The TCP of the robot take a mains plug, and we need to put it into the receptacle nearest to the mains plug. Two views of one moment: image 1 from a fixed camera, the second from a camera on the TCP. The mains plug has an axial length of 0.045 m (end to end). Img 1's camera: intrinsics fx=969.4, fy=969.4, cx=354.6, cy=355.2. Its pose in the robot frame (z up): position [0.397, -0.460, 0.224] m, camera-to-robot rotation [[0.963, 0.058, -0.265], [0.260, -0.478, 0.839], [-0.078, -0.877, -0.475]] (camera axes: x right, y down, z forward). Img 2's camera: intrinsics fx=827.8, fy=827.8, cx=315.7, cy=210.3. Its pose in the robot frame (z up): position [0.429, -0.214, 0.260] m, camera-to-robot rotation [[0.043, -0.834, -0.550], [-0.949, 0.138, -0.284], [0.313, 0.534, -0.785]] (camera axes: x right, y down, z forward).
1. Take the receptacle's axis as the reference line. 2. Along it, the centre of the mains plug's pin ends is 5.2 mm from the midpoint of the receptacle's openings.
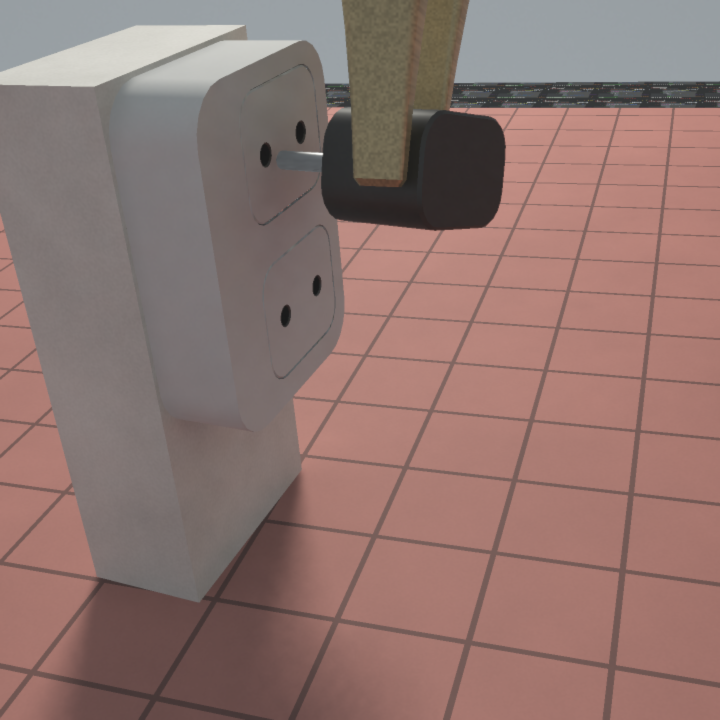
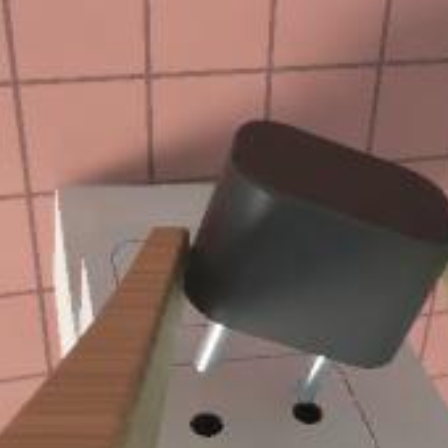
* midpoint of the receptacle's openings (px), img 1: (283, 143)
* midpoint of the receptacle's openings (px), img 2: (258, 418)
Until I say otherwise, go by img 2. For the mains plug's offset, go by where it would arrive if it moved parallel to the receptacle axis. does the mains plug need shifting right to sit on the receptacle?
yes
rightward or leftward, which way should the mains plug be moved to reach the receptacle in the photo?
rightward
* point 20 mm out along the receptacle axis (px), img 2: (274, 333)
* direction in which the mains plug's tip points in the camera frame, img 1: [-0.82, -0.17, 0.55]
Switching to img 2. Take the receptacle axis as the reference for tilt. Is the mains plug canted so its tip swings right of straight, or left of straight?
Left
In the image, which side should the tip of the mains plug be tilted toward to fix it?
Right
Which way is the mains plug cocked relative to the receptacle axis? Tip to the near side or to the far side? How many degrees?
2° to the near side
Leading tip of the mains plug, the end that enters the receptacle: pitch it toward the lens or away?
Away
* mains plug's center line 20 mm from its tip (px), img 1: (373, 165)
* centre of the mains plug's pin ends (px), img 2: (254, 380)
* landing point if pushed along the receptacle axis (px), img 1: (286, 160)
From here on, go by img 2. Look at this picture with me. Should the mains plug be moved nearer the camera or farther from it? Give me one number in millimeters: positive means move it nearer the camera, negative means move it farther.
+3.8 mm
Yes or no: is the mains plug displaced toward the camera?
No
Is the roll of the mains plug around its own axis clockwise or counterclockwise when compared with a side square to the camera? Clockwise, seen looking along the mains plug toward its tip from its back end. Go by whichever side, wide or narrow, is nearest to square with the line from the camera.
counterclockwise
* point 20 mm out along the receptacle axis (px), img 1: (359, 146)
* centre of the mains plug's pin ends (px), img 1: (305, 161)
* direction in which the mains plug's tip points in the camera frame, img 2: [-0.37, 0.80, 0.47]
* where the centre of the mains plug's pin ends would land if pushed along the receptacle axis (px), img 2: (250, 401)
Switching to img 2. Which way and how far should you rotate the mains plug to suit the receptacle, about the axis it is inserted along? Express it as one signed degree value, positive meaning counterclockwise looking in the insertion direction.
+18°
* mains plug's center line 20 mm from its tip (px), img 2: (293, 297)
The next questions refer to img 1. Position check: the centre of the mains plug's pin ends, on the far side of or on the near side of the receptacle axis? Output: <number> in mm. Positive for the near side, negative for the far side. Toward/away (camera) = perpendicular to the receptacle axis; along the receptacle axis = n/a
-1.6
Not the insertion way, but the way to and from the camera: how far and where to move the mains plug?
1.6 mm closer to the camera
